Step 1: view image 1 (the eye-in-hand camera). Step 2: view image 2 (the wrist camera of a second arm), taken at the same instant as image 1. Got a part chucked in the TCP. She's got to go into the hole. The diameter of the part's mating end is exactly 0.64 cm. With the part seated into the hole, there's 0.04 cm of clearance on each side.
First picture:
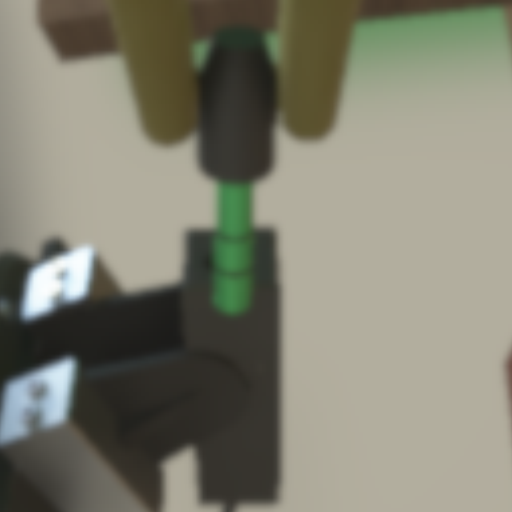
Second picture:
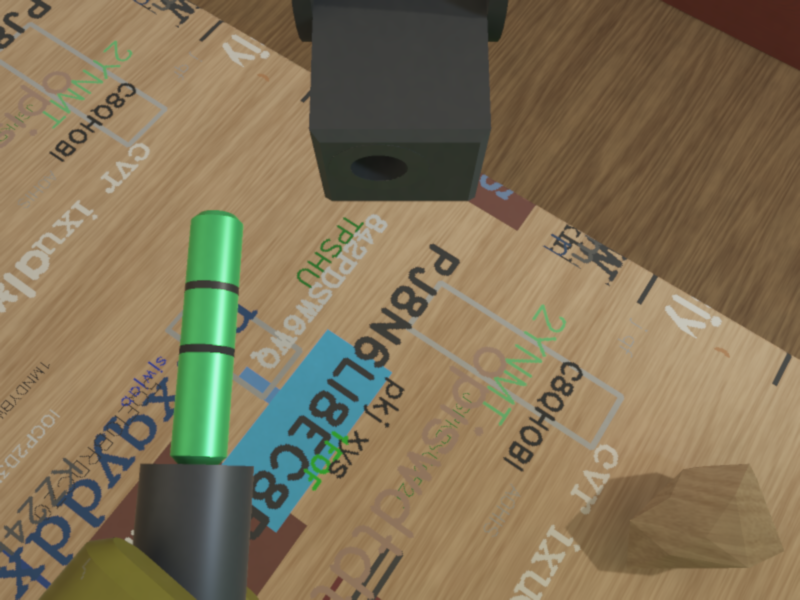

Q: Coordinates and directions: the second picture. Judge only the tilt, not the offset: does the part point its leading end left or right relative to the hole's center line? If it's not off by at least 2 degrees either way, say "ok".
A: ok
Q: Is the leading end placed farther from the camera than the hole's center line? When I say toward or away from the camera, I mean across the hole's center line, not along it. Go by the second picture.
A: yes
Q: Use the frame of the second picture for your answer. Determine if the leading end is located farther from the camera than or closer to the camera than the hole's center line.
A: farther
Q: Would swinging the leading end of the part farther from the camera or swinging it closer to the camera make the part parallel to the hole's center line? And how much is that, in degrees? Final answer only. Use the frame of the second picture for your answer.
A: farther, 3 degrees
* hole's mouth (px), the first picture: [221, 262]
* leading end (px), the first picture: [232, 305]
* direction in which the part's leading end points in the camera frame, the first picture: [-0.01, 0.79, 0.61]
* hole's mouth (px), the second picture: [379, 168]
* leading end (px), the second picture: [217, 215]
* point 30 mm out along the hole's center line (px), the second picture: [377, 413]
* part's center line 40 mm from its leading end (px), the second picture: [190, 556]
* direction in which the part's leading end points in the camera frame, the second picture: [0.02, -0.97, 0.23]
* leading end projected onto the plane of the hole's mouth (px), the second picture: [220, 175]
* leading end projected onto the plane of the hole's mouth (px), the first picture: [233, 328]
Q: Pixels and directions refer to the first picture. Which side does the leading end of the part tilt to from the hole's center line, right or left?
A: left
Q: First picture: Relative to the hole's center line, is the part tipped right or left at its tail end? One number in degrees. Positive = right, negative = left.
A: +3
